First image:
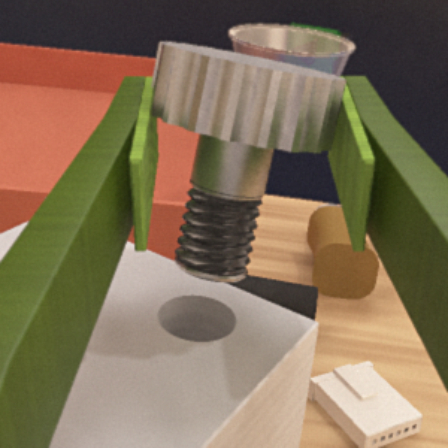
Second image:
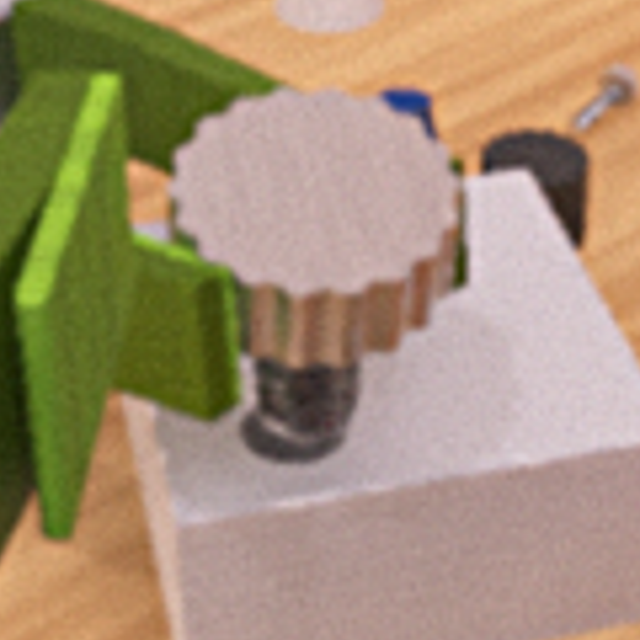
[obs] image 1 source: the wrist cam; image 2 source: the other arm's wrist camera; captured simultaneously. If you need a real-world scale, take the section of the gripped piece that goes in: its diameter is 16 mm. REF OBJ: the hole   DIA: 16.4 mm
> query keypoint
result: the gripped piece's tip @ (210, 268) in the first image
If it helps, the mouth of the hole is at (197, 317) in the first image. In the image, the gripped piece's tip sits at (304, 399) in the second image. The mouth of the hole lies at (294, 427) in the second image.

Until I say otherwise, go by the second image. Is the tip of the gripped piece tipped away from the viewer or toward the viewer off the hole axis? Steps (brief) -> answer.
If it were straight, the gripped piece would be seen about 50° from end-on
It's seen about 39° from end-on
Its upper end leans 50 - 39 = 11° toward the viewer, so its tip points away from the viewer
Answer: Away

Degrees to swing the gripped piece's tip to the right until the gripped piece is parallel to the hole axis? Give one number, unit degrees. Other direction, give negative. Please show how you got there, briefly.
Tip at (304, 399)
30 mm back along its center line: (312, 259)
If it were straight, that would be at (300, 230)
The difference has a component of 10.7 px to the right
At about 7.33 px/mm, that's 10.7 / 7.33 = 1.5 mm
Its upper end leans asin(1.5 / 30) = 3° that way, so its tip points to the left
Answer: +3

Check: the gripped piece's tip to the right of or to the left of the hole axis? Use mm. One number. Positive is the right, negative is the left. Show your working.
Tip at (304, 399), hole at (294, 427)
Gap along the axis ≈ 9.1 mm
Pushed straight in, it lands at (306, 446)
Its miss has a component of 11.2 px to the right
Scale that way ≈ 6.71 px/mm
Offset = 11.2 / 6.71 = 1.7 mm
Answer: +1.7

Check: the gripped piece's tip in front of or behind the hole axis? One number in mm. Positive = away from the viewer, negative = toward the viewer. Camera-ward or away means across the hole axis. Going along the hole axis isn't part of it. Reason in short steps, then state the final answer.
The second image: tip at (304, 399), hole at (294, 427)
The first image: tip at (210, 268), hole at (197, 317)
Let g be the gap along the axis, d the offset away from the second image's camera, and s the offset to the right in the second image
s ≈ 1.7 mm
In the second image it looks 4.0 mm out along the axis: 0.76 g + 0.65 d = 4.0
In the first image it looks 10.0 mm out along the axis: 0.83 g - 0.42 d + 0.36 s = 10.0
Solving: g = 9.1 mm, d = -4.4 mm
Answer: -4.4
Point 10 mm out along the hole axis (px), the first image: (201, 274)
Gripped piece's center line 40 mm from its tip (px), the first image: (248, 80)
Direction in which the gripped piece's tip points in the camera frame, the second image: [-0.08, 0.73, 0.68]
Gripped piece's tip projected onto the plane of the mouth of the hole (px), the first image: (205, 306)
